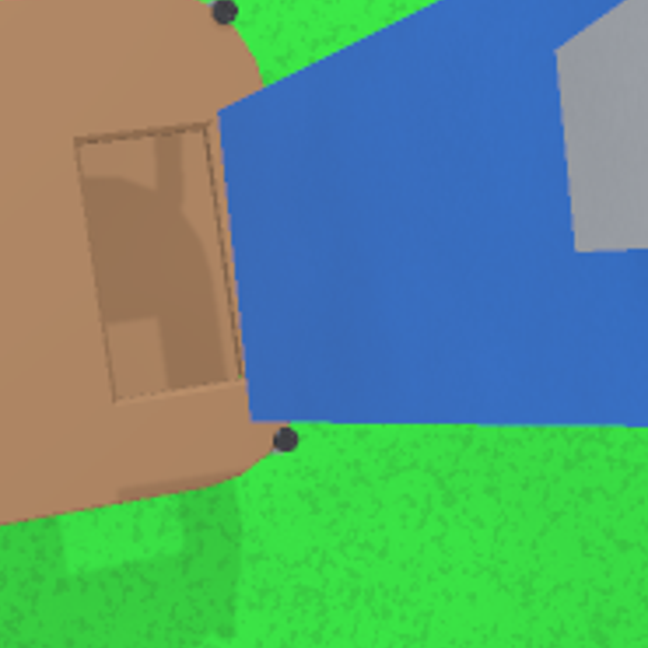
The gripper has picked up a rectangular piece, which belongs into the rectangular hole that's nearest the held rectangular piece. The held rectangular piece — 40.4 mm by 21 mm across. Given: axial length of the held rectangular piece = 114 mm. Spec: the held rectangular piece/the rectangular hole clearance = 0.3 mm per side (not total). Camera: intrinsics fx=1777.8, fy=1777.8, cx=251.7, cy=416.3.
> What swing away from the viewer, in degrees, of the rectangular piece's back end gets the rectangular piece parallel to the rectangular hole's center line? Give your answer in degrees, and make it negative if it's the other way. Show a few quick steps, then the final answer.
If it were straight, the rectangular piece would be seen about 21° from end-on
It's seen about 22° from end-on
Its back end leans 22 - 21 = 1° away from the viewer, so its tip points toward the viewer
Answer: -1
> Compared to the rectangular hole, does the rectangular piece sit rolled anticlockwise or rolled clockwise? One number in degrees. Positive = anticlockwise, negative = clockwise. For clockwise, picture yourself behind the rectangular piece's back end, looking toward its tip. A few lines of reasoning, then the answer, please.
Across its tip, its midline runs from (292, 106) to (325, 412)
Matched to the rectangular hole, that would run from (285, 107) to (332, 411)
So it's rolled about 3° clockwise
Answer: -3
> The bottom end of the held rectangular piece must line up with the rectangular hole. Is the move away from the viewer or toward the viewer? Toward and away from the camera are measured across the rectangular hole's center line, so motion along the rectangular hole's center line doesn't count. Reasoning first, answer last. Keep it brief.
Tip at (309, 260), rectangular hole at (164, 262)
Gap along the axis ≈ 55.6 mm
Pushed straight in, it lands at (187, 277)
Its miss has a component of 21.4 px away from the viewer
Scale that way ≈ 5.98 px/mm
Offset = 21.4 / 5.98 = 3.6 mm
Answer: toward
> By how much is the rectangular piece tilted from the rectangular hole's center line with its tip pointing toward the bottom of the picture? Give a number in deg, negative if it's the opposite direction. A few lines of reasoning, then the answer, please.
Tip at (309, 260)
50 mm back along its center line: (485, 221)
If it were straight, that would be at (476, 236)
The difference has a component of 14.0 px toward the top of the picture
At about 9.58 px/mm, that's 14.0 / 9.58 = 1.5 mm
Its back end leans asin(1.5 / 50) = 2° that way, so its tip points toward the bottom of the picture
Answer: 2
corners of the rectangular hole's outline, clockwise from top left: (79, 143), (209, 127), (245, 378), (118, 399)
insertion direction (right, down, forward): [-0.32, -0.03, 0.95]
